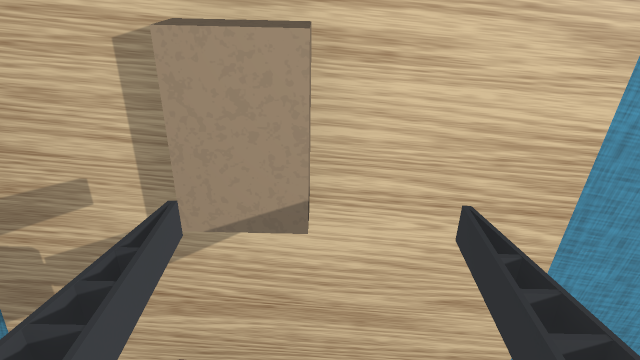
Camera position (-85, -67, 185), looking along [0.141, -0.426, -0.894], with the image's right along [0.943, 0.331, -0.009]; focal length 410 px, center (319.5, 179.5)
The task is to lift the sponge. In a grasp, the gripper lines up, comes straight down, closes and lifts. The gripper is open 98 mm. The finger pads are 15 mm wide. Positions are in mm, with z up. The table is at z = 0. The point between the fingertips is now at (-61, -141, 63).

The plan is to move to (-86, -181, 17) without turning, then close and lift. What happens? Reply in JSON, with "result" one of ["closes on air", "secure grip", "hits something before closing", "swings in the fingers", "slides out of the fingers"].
{"result": "secure grip"}

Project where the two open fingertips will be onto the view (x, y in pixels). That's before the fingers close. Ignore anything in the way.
(143, 218) and (345, 222)

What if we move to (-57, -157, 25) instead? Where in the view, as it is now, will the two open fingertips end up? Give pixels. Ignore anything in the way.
(209, 205) and (426, 209)

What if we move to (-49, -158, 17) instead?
(229, 203) and (435, 206)
